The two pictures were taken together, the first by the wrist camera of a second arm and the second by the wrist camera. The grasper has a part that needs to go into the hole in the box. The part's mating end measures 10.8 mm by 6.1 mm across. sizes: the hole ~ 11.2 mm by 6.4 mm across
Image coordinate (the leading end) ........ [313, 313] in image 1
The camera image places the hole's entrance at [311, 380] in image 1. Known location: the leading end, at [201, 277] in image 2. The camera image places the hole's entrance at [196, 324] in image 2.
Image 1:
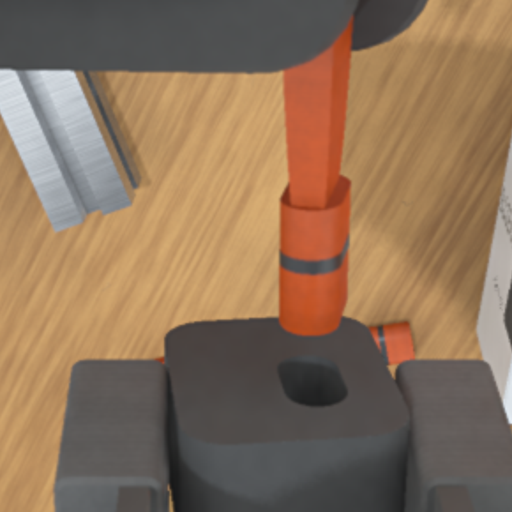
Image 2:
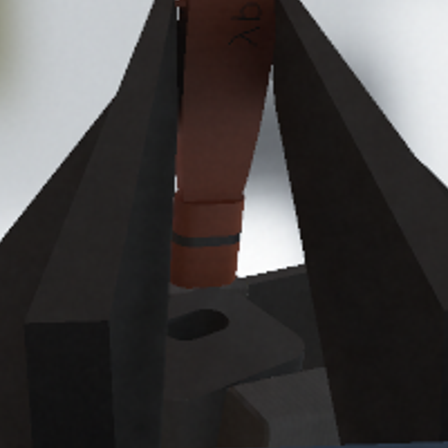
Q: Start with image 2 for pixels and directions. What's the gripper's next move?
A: Roll the part 20° counterclockwise, as seen from its tail end. Then push it straight in.
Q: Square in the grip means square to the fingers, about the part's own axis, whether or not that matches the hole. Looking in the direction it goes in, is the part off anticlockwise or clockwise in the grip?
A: anticlockwise
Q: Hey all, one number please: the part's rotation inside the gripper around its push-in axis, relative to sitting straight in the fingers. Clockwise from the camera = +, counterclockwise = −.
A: -17°
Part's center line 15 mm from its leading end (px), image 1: [316, 172]
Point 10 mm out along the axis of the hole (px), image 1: [314, 291]
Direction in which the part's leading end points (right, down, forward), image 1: [0.01, 0.92, 0.40]
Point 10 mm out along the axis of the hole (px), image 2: [202, 263]
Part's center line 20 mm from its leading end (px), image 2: [214, 151]
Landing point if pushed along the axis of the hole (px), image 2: [196, 324]
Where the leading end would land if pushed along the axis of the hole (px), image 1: [311, 380]
